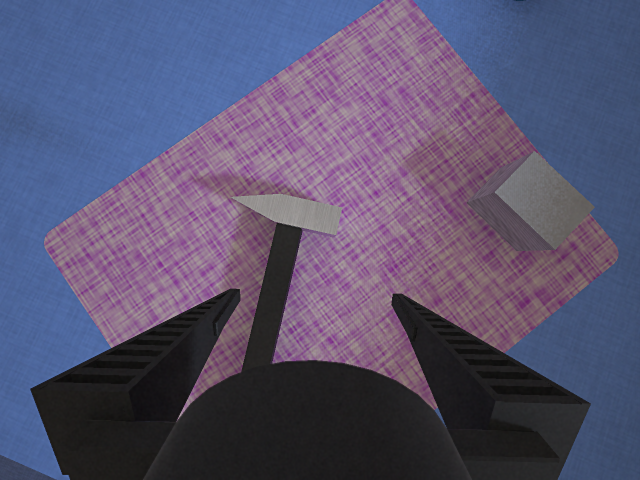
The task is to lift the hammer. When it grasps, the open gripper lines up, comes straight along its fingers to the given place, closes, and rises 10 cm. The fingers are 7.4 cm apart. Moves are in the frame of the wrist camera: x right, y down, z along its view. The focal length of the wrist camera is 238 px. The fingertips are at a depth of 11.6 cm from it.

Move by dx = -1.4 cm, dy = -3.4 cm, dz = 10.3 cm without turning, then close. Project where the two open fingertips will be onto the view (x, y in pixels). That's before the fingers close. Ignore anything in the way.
[262, 232] and [343, 234]

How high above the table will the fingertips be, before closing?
2.6 cm

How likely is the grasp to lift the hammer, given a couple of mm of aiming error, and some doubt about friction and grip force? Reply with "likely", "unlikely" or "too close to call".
unlikely

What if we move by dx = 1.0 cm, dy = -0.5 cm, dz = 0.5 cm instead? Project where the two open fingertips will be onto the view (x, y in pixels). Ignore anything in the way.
[264, 282] and [409, 286]

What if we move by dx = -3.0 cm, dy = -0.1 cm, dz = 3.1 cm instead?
[208, 280] and [327, 284]
